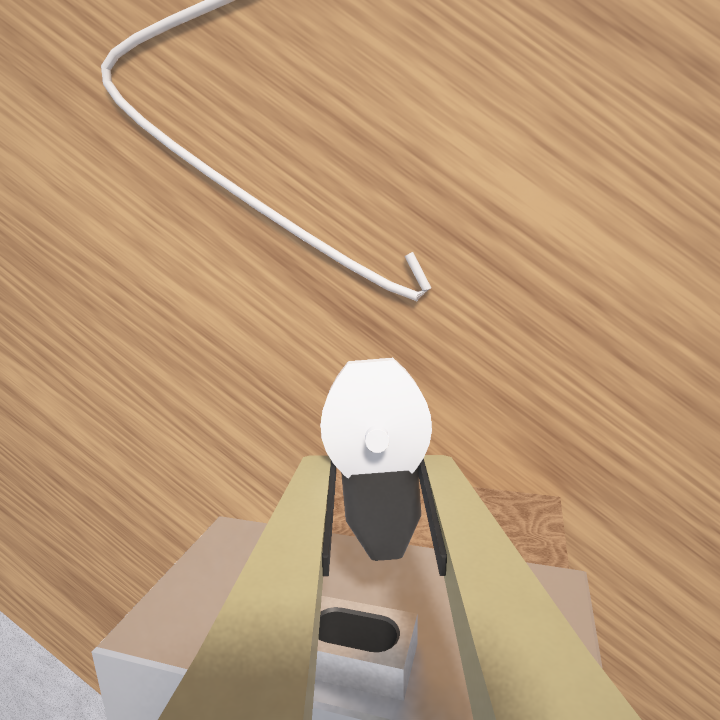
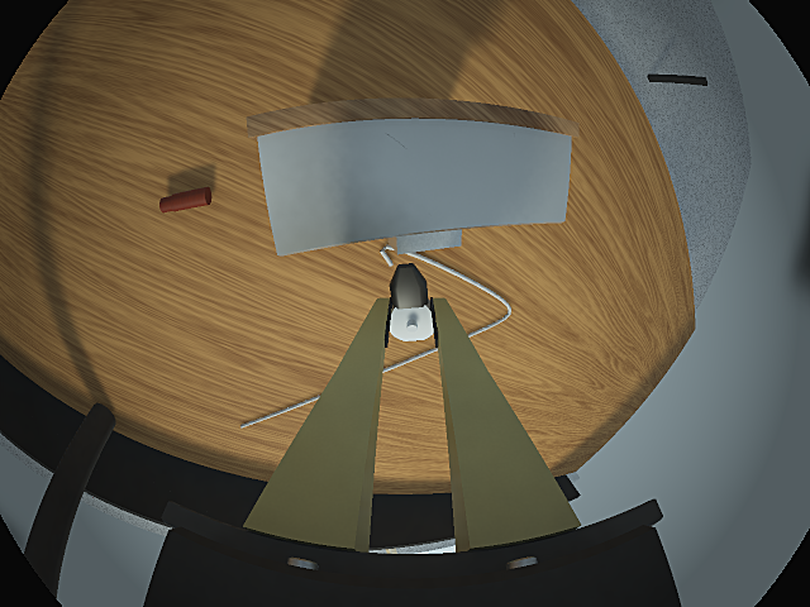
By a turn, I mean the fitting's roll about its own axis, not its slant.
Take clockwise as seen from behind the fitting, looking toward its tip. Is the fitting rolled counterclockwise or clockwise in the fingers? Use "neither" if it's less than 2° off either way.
neither
